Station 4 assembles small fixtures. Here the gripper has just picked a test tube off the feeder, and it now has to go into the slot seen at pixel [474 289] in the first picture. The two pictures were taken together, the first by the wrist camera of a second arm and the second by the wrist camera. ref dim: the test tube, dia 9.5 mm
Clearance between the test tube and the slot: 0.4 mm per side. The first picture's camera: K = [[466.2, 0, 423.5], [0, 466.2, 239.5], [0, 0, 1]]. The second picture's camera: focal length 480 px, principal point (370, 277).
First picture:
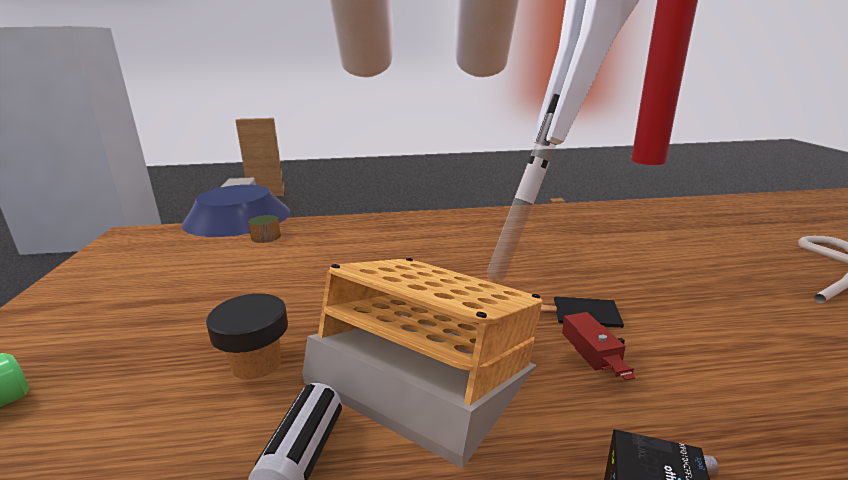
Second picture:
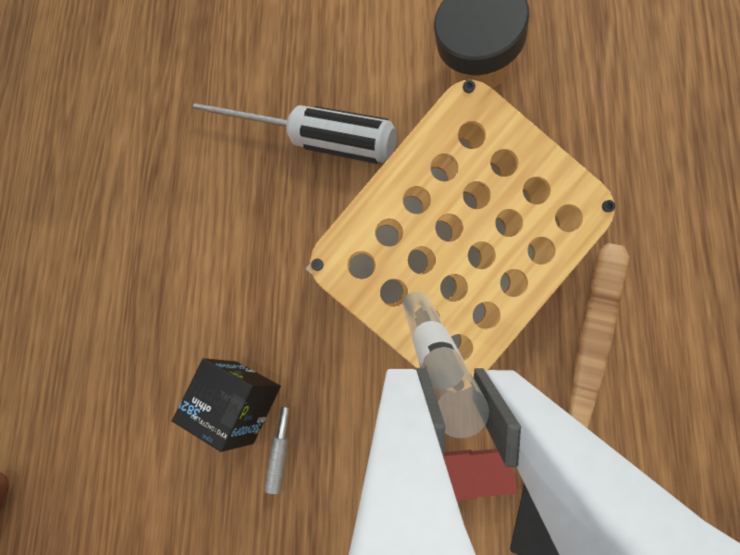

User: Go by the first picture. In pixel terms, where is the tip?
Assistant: (493, 281)

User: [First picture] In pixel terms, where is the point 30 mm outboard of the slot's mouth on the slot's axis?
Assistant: (484, 234)

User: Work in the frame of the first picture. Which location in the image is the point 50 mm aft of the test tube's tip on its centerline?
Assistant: (529, 187)

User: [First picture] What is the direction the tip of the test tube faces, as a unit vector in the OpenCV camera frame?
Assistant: [-0.34, 0.93, 0.11]

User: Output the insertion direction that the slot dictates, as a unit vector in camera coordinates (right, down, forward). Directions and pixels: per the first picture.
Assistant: [-0.17, 0.98, 0.13]

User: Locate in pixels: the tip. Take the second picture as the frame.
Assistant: (415, 301)

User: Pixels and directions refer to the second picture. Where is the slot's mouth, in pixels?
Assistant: (454, 287)

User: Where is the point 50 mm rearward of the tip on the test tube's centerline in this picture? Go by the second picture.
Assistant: (434, 347)

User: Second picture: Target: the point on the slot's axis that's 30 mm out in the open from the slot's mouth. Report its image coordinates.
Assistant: (472, 289)

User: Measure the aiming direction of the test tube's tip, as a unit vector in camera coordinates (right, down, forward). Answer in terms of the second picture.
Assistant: [0.00, -0.18, 0.98]

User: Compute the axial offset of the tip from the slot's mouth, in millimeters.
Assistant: 8.5 mm

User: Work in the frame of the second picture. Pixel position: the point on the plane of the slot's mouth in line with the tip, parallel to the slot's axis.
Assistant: (412, 300)

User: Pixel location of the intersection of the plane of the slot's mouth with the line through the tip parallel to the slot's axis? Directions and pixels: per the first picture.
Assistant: (489, 297)

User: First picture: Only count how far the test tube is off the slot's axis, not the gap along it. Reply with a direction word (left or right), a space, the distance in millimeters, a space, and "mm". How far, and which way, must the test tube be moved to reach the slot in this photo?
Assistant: left 8.9 mm

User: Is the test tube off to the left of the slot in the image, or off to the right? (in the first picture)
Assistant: It's off to the right.

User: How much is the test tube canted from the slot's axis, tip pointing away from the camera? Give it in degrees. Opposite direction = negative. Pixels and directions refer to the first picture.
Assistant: -2

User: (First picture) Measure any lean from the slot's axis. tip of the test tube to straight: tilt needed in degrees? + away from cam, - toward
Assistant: +2°

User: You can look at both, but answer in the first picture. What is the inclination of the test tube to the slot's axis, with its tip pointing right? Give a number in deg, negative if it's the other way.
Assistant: -10

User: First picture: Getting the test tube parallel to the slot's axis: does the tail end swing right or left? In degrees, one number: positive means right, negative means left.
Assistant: -10

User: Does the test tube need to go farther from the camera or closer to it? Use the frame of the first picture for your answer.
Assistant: Farther from the camera, by 13.3 mm.
